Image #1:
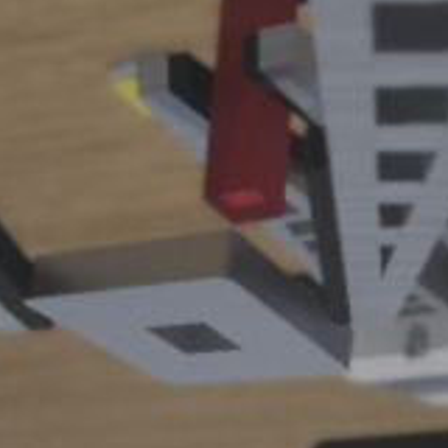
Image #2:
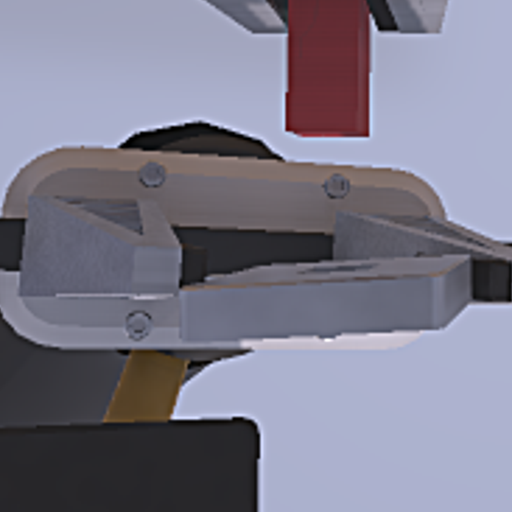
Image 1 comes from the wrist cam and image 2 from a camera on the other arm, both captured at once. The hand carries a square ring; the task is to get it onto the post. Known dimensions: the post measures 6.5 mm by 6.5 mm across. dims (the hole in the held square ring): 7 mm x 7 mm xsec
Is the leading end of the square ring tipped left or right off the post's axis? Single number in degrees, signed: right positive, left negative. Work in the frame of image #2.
-4
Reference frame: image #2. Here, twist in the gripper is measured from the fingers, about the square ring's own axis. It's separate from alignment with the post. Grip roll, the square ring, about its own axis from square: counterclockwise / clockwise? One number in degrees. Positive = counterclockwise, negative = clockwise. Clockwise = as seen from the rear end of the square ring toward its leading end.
+25
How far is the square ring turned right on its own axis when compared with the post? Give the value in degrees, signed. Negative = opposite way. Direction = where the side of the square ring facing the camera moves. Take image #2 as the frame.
-3
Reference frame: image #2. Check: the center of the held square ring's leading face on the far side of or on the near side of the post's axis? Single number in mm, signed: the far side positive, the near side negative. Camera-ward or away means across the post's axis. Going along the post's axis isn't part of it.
+6
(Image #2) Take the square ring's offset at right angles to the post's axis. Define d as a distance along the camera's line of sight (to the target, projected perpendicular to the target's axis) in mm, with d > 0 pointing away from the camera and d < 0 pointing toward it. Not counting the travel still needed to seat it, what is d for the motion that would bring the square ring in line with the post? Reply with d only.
-6
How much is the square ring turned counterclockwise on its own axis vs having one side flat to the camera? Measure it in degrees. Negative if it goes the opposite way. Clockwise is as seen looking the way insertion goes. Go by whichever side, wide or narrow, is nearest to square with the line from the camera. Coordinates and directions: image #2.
+14
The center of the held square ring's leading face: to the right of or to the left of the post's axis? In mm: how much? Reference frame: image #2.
Right, 1 mm
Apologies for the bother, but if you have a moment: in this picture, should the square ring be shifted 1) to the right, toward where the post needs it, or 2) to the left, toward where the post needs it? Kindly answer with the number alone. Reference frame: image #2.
2
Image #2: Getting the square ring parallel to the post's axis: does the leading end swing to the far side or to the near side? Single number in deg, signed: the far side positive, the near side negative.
+1
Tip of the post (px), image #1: (243, 208)
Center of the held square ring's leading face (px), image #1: (202, 294)
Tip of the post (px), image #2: (328, 133)
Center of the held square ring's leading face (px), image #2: (339, 268)
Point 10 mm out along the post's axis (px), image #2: (326, 241)
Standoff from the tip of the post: 13 mm
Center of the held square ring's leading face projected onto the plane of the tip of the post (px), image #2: (342, 138)
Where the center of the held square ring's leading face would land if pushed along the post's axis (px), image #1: (212, 180)
